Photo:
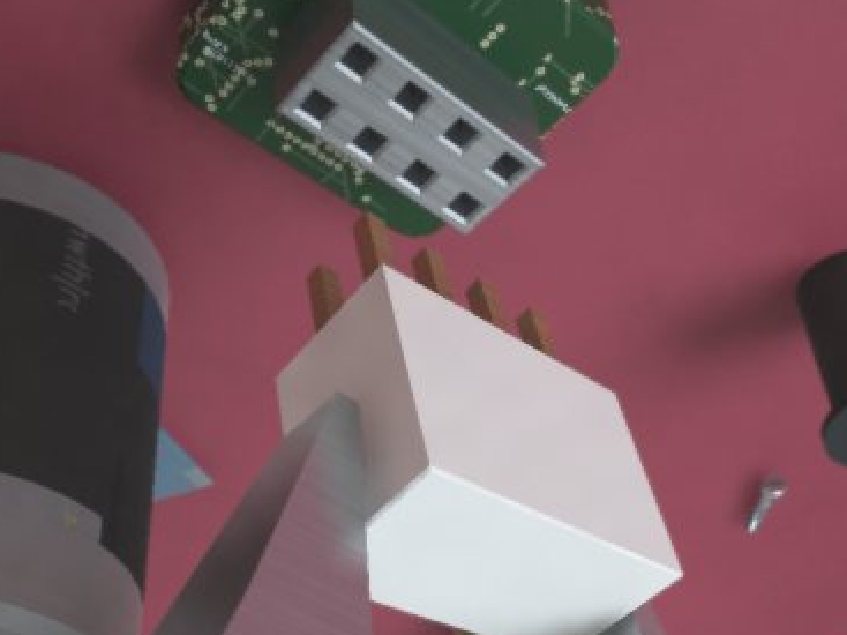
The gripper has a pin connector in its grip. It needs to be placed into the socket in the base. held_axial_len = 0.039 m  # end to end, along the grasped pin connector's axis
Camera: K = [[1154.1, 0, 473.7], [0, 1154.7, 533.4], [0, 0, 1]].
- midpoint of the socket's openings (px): (415, 140)
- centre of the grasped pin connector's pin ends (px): (430, 297)
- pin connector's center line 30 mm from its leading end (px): (485, 506)
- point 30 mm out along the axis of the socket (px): (430, 315)
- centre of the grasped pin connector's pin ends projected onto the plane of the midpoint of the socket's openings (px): (416, 141)

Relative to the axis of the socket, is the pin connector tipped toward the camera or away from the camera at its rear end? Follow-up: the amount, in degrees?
toward, 3°

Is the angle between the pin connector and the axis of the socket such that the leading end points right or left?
left

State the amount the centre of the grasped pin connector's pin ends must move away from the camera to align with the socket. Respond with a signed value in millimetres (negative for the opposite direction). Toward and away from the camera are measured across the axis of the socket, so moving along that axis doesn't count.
-0.2
